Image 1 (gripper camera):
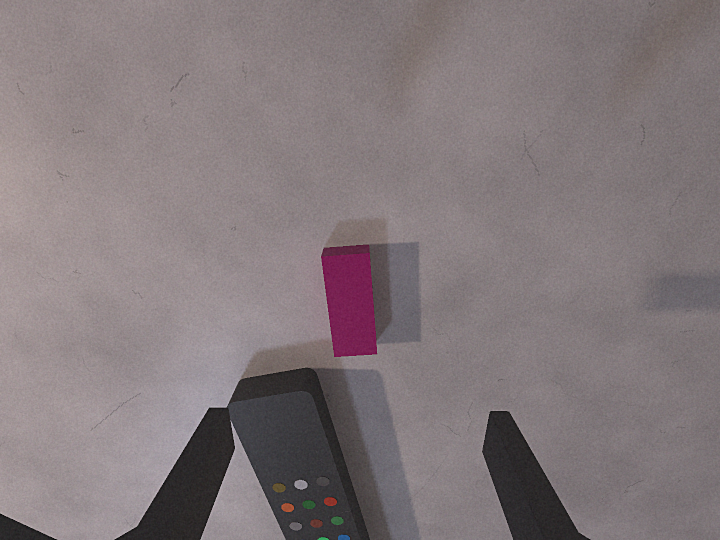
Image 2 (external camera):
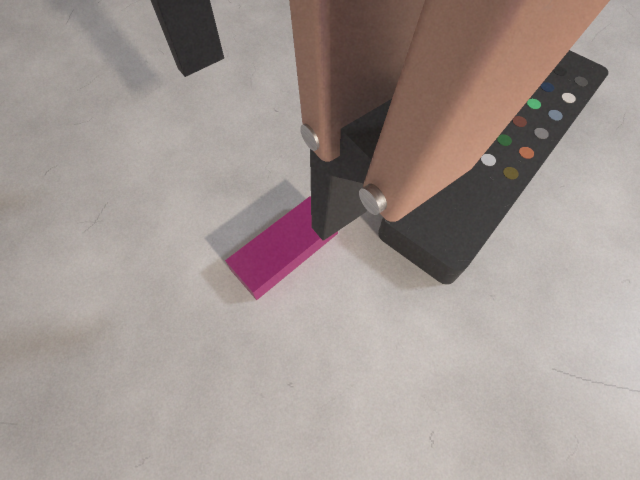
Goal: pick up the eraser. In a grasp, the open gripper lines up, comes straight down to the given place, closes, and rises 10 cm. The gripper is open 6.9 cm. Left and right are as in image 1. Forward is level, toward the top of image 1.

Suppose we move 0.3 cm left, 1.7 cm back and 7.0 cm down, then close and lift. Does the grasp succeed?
Yes.

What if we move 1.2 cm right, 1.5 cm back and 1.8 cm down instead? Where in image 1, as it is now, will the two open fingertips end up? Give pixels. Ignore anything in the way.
(290, 420) and (498, 422)

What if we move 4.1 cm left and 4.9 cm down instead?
(168, 330) and (342, 332)
